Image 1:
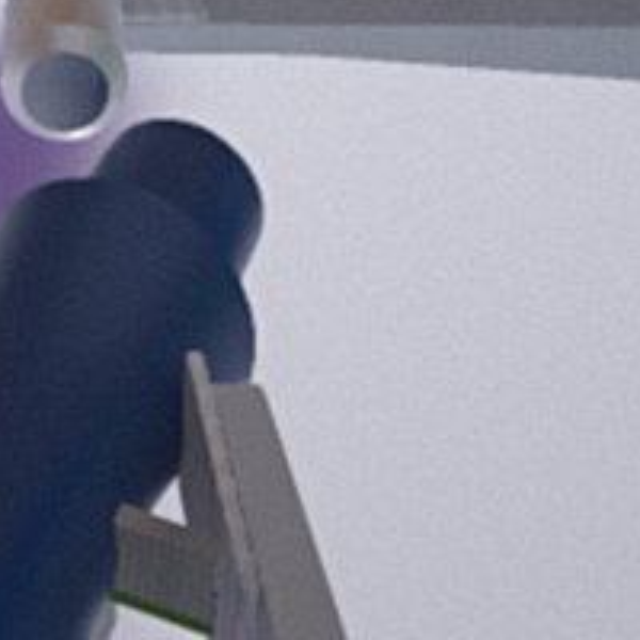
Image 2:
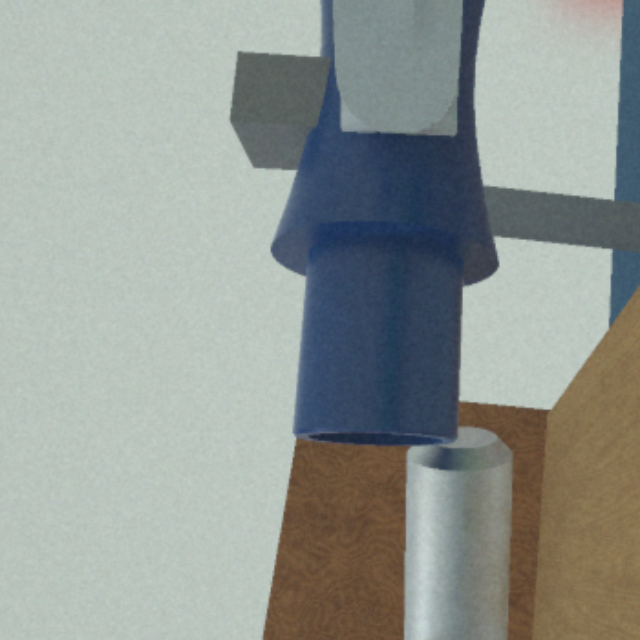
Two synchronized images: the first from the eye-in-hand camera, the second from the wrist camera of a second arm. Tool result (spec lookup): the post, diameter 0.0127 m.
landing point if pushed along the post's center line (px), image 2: (376, 469)
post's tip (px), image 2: (460, 436)
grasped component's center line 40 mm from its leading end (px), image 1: (14, 483)
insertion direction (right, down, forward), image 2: [-0.03, 0.99, 0.13]
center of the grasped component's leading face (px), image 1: (180, 197)
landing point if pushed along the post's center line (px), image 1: (176, 179)

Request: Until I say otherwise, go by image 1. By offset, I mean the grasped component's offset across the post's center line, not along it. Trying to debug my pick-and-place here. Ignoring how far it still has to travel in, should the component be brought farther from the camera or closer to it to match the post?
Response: Closer

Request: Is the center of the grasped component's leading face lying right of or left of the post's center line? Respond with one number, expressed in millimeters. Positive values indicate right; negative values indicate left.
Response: 10.2
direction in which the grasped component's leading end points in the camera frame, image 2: [-0.02, 0.97, -0.25]
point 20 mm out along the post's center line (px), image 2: (464, 269)
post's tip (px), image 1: (64, 92)
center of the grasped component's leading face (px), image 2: (376, 439)

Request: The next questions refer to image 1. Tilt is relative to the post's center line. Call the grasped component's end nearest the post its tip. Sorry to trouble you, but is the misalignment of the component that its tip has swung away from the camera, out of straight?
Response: Yes

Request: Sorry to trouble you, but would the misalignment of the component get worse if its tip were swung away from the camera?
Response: Yes

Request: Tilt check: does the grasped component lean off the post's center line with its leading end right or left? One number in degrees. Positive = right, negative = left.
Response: 22
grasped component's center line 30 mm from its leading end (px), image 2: (392, 171)

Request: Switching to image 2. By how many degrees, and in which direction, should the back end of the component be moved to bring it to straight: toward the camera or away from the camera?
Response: 22°, toward the camera

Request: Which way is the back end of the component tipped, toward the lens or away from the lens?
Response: Away from the lens
